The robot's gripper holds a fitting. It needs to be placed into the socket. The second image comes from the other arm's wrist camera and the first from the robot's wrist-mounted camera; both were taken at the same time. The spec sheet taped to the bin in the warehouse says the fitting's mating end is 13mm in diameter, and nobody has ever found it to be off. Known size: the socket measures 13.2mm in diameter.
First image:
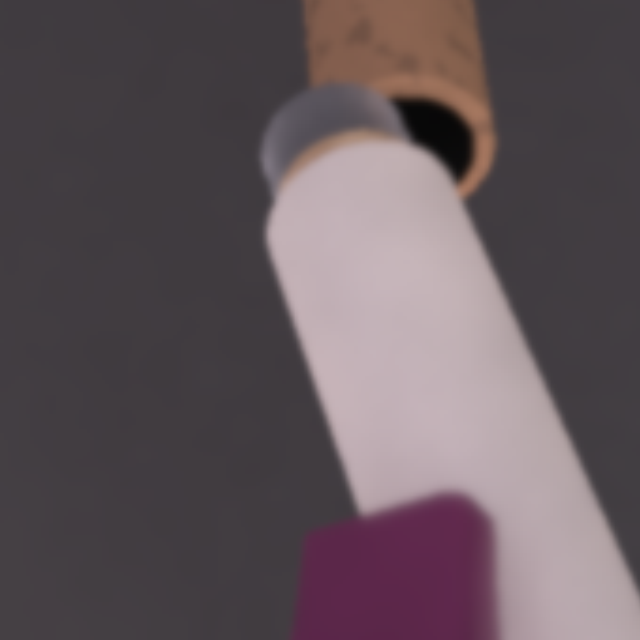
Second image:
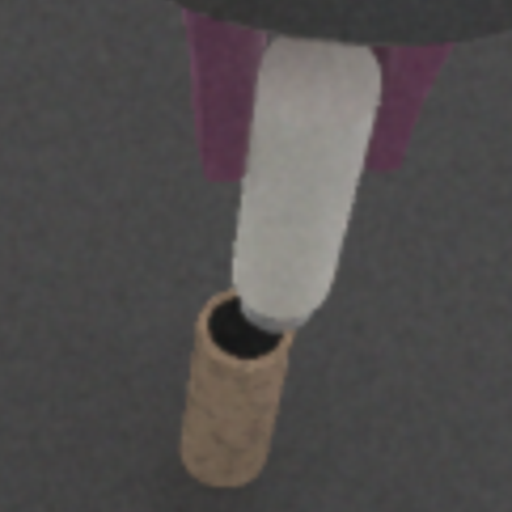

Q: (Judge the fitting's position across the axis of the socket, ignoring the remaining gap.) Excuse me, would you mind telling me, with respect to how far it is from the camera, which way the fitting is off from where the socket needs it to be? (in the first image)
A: Too near the camera

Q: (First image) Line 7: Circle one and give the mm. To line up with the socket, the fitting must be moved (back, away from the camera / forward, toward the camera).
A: Back, away from the camera, 3 mm

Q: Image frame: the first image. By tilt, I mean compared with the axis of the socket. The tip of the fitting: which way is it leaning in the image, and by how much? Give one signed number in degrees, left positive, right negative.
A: 11.5°

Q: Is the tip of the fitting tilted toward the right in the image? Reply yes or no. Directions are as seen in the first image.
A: no

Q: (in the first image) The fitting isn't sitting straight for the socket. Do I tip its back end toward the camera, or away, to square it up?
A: Away

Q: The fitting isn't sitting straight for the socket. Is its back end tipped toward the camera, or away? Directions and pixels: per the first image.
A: Toward
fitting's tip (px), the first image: (330, 141)
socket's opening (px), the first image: (406, 153)
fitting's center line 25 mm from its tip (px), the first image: (408, 336)
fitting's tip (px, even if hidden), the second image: (277, 299)
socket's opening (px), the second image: (245, 327)
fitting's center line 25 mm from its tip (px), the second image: (289, 237)
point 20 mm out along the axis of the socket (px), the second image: (257, 259)
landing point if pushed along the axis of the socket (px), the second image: (276, 303)
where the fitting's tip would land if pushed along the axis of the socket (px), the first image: (329, 130)
